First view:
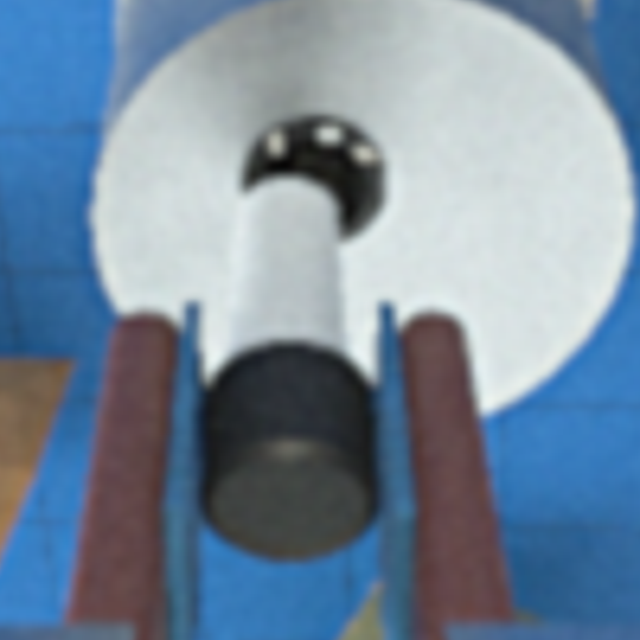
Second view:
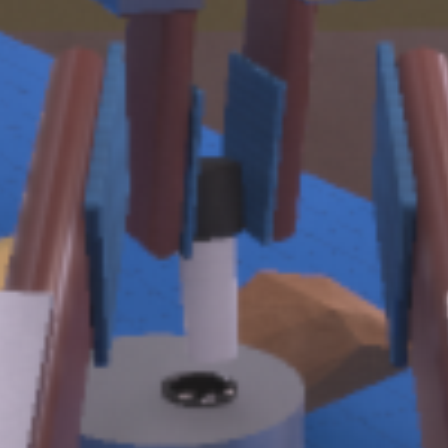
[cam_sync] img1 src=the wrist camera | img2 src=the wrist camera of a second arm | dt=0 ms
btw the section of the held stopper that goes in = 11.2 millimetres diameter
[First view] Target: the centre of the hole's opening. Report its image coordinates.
(314, 186)
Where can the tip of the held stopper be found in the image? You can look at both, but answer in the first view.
(287, 217)
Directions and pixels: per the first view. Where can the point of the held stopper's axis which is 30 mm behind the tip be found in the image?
(289, 437)
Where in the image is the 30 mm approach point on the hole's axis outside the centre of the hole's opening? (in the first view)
(319, 359)
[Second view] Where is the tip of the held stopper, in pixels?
(212, 355)
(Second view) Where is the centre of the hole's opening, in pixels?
(199, 386)
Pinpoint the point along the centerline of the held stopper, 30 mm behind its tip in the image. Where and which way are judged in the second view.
(204, 206)
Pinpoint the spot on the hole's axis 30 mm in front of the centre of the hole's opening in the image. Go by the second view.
(201, 243)
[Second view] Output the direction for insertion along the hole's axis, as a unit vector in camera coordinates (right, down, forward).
[-0.02, 0.99, 0.15]
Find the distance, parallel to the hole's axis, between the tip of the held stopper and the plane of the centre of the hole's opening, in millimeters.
6 mm
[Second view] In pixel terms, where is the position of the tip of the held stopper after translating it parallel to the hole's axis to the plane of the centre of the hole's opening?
(212, 383)
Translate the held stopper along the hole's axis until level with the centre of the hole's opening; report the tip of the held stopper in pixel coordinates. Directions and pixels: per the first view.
(286, 186)
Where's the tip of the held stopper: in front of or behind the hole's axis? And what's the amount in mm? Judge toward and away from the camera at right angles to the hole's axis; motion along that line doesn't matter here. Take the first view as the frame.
0 mm
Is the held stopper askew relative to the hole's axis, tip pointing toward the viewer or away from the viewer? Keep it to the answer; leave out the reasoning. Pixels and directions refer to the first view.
Toward
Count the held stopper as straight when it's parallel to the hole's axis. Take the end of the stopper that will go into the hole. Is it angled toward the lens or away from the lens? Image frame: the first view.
Toward the lens
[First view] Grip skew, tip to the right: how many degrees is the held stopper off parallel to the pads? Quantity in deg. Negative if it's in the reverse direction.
0
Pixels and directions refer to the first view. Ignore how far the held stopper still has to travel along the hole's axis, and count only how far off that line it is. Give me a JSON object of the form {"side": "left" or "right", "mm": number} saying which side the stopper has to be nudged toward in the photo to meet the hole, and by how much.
{"side": "right", "mm": 3}
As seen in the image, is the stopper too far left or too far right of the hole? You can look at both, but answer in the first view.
Too far left
